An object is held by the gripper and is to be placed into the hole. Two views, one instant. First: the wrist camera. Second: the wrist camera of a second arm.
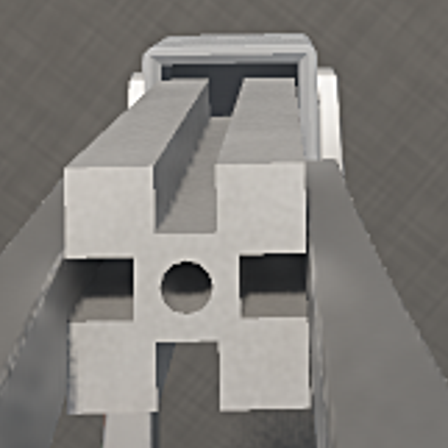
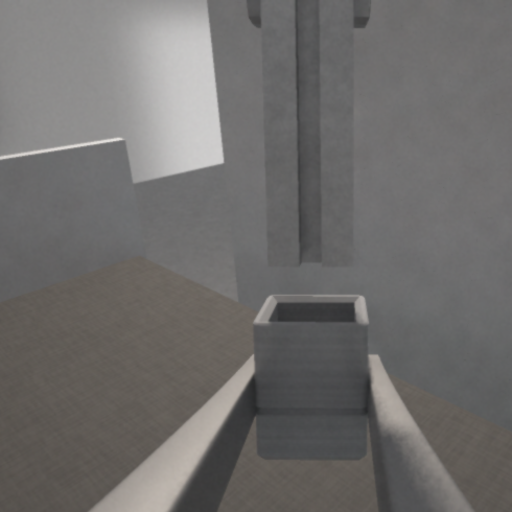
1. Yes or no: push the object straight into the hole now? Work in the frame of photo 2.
Yes. It's lined up and straight, so push it straight in.
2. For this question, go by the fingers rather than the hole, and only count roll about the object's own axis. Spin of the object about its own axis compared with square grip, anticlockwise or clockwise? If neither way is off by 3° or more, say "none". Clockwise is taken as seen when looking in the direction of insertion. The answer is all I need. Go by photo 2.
none
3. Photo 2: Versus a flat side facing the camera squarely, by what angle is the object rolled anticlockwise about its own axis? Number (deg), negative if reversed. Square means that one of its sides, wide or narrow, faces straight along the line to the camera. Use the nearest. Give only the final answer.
-3
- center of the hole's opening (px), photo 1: (231, 133)
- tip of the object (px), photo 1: (227, 147)
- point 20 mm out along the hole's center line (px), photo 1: (226, 151)
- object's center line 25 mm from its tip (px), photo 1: (220, 173)
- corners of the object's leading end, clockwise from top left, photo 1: (158, 80), (294, 77), (297, 215), (160, 218)
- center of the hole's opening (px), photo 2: (313, 307)
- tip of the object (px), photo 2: (313, 259)
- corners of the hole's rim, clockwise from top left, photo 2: (277, 297), (354, 297), (356, 320), (265, 319)
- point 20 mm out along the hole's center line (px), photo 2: (313, 230)
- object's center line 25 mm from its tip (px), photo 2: (311, 158)
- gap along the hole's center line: 12.8 mm
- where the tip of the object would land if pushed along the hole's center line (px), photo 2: (313, 308)
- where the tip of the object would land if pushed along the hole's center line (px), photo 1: (230, 136)
